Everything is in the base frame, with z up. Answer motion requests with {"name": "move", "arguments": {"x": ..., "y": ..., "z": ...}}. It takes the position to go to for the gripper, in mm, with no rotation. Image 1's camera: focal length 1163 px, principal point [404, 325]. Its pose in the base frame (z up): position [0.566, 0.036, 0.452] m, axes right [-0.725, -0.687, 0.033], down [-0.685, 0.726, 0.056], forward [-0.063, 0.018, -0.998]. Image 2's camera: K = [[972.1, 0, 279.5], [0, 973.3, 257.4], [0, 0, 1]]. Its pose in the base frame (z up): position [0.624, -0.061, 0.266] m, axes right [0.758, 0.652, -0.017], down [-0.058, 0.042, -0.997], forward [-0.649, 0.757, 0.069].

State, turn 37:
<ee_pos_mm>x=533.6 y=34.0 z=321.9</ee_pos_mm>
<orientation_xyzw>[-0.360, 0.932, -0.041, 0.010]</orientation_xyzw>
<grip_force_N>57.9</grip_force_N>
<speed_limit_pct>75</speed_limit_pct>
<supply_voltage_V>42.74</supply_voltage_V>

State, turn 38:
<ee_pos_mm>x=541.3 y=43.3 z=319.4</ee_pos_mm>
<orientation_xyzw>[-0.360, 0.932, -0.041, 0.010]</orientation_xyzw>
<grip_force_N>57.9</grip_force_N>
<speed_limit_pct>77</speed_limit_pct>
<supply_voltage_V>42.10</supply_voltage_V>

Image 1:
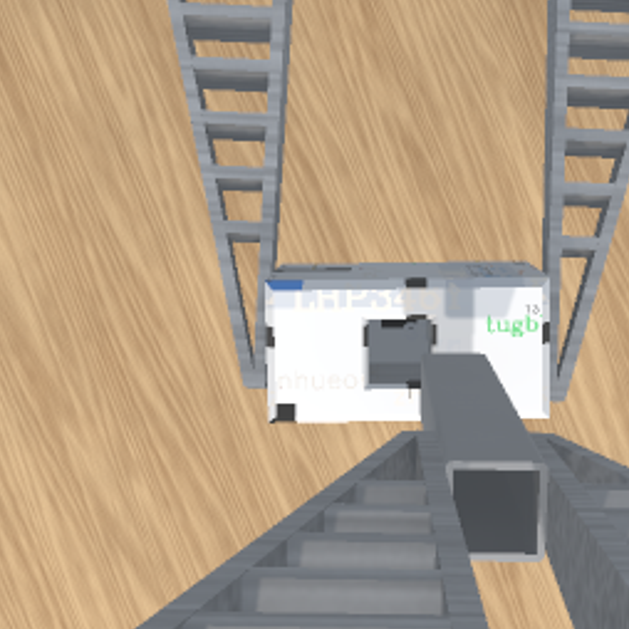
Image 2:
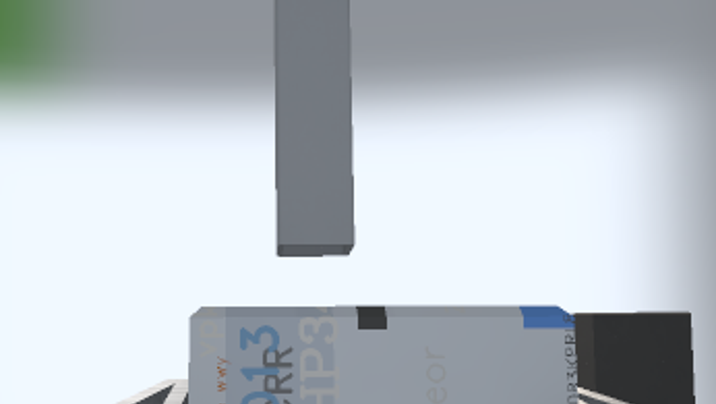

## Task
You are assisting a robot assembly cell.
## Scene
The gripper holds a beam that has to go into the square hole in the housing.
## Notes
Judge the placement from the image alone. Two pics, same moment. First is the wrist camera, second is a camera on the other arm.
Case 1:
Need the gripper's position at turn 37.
x=533.6 y=34.0 z=321.9

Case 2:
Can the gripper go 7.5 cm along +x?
{"name": "move", "arguments": {"x": 616.3, "y": 43.3, "z": 319.4}}
